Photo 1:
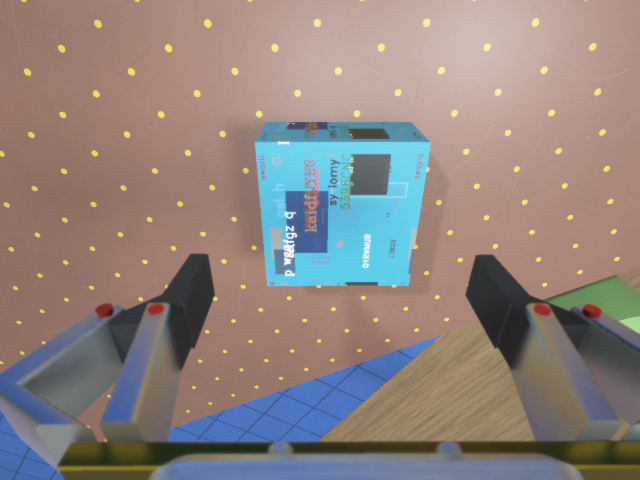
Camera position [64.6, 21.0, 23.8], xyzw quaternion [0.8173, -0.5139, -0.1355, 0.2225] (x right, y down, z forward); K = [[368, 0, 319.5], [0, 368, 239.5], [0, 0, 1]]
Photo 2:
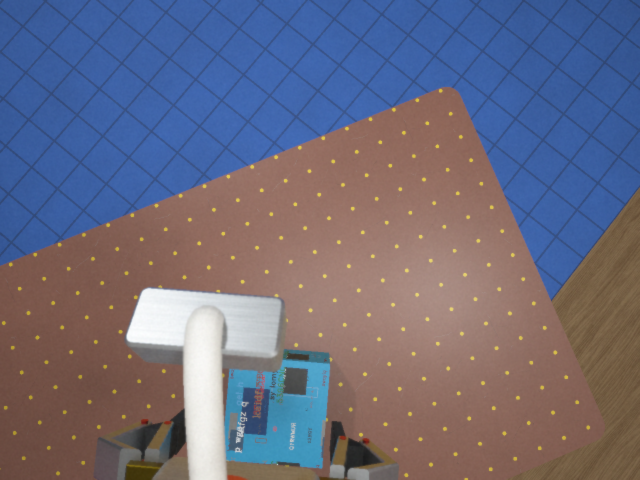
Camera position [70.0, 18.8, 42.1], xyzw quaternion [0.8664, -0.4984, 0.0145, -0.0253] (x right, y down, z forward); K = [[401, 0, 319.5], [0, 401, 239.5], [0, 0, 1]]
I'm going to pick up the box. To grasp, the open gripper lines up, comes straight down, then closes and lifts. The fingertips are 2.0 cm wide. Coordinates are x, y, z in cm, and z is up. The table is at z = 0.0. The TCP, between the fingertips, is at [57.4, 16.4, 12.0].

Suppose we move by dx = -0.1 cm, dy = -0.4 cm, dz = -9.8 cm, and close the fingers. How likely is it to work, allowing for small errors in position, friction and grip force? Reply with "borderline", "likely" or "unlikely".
likely

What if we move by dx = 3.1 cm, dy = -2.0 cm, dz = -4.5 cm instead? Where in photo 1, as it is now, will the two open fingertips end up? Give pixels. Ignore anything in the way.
[295, 184] and [509, 185]

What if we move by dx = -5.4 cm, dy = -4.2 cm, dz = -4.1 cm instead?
[271, 326] and [446, 327]

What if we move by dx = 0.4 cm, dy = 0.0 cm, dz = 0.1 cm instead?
[213, 269] and [477, 269]

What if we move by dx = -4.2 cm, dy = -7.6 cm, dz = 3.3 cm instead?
[338, 460] and [582, 459]
